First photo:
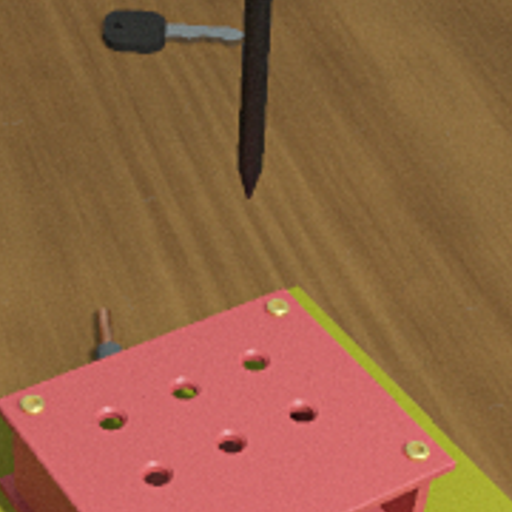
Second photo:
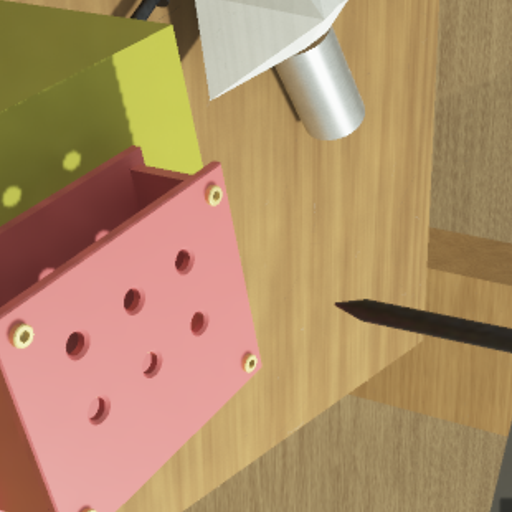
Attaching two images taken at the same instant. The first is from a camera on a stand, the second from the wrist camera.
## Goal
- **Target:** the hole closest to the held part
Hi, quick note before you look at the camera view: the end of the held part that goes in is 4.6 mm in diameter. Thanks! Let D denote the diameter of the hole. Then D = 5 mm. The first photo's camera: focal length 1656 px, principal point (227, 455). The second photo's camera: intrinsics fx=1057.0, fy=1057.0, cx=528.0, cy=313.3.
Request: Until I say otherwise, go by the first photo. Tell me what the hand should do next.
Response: Tilt the held part's tail end 2° right, pivoting on its tip. Shift the held part 0.0041 m right and 0.0016 m away from the camera. Then guide it straight in.

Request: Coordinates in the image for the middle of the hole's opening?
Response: (254, 360)

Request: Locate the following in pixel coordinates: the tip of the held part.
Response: (248, 198)

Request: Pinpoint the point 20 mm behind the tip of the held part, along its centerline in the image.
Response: (253, 104)

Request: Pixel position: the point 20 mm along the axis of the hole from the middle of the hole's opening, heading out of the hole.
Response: (262, 284)

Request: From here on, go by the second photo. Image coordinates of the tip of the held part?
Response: (335, 304)

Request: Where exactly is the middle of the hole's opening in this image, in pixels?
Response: (185, 260)

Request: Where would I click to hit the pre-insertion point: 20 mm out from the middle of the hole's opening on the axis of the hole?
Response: (261, 278)

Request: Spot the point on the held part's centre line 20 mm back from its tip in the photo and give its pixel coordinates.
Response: (421, 322)

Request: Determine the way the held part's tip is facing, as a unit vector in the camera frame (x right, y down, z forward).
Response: [-0.92, -0.18, 0.36]

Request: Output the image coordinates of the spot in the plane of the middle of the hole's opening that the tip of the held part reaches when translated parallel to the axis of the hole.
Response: (171, 265)

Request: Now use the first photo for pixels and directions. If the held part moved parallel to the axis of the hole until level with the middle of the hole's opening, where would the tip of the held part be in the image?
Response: (233, 363)

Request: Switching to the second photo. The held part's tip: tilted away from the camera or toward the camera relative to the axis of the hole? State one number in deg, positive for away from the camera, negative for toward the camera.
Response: +2

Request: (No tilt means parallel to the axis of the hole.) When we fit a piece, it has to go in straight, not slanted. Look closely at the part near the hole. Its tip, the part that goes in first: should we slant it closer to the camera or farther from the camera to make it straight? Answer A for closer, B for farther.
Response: A
